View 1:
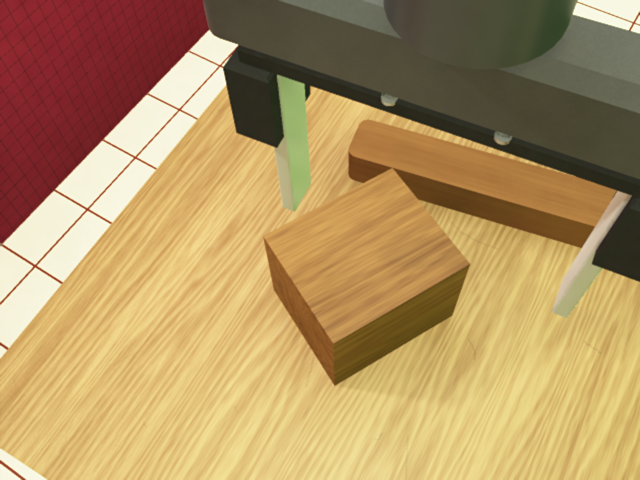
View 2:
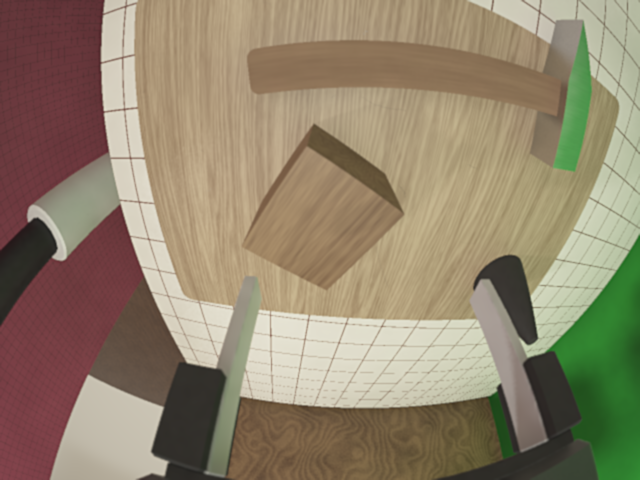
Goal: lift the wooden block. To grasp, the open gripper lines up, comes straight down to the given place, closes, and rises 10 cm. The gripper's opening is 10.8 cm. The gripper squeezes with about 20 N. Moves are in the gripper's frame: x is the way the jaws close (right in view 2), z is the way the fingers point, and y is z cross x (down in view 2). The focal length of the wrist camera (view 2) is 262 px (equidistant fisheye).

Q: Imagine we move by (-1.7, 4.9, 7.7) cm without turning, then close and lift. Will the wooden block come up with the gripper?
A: No
